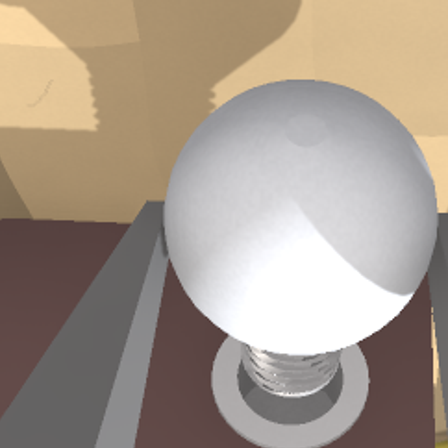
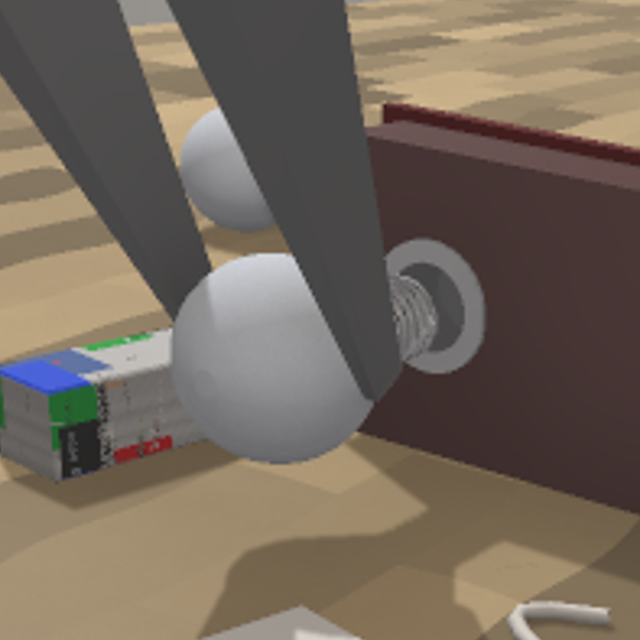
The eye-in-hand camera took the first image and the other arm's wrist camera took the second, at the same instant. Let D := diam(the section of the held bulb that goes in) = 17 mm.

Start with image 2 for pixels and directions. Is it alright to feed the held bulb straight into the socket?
Yes. It's lined up and straight, so slide it straight in.
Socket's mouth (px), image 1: (290, 377)
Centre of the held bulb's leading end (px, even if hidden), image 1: (290, 355)
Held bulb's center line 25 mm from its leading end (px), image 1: (296, 273)
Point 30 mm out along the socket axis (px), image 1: (296, 284)
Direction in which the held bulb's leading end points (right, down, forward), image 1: [0.00, 0.49, 0.87]
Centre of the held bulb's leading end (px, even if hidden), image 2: (405, 315)
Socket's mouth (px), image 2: (427, 307)
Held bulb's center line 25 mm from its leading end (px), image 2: (326, 343)
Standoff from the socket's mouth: 7.8 mm
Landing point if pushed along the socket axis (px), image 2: (428, 307)
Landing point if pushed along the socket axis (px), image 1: (289, 377)
